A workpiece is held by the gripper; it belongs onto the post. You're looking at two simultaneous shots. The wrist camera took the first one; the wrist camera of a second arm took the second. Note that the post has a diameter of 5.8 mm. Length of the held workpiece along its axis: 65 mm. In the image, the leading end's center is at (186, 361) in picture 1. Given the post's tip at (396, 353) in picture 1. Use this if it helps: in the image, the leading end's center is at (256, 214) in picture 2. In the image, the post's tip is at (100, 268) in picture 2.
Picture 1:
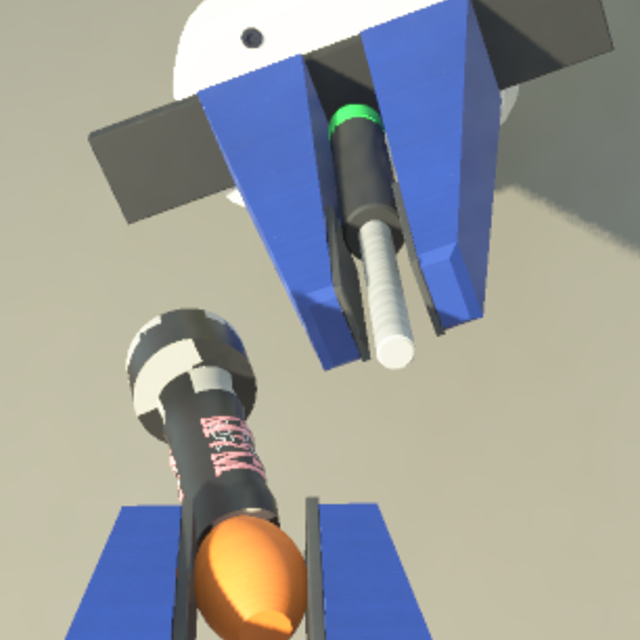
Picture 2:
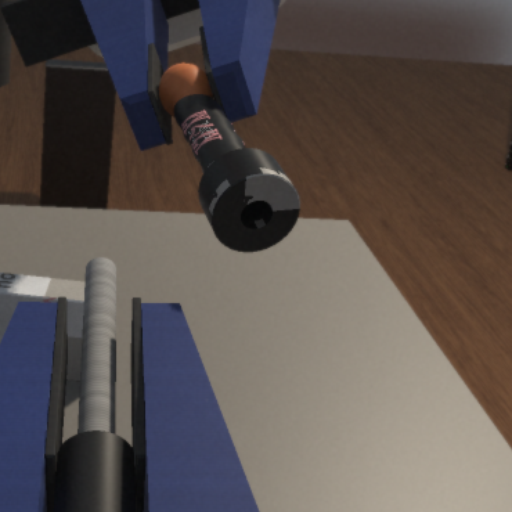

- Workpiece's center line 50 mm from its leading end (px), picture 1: (242, 553)
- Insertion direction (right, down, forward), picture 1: [-0.06, -0.48, 0.88]
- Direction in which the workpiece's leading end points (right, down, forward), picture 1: [-0.24, -0.45, 0.86]
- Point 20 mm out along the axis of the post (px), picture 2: (102, 209)
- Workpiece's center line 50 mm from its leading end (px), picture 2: (192, 102)
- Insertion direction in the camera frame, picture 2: [0.03, 0.55, -0.83]
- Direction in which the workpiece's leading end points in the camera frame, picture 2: [0.20, 0.51, -0.83]
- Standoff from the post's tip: 2.3 mm
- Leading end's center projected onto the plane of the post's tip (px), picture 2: (258, 221)
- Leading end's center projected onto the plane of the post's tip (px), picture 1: (186, 354)
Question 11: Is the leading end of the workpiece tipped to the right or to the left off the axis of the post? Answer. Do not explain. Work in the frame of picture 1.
Left
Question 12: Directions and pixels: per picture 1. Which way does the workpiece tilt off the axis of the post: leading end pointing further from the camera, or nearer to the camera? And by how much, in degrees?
Further, 1.1 degrees
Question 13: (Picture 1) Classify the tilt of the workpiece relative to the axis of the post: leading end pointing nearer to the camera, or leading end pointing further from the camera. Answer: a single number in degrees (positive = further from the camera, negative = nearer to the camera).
+1.1
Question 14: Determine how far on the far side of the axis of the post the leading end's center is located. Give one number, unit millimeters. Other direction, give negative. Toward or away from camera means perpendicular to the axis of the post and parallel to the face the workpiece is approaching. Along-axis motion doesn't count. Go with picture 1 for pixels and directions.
-1.2
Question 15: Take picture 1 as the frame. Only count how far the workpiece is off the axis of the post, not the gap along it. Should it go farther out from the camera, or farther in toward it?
Farther out from the camera, 1.2 mm.
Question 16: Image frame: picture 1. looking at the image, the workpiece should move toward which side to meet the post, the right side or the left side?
the right side
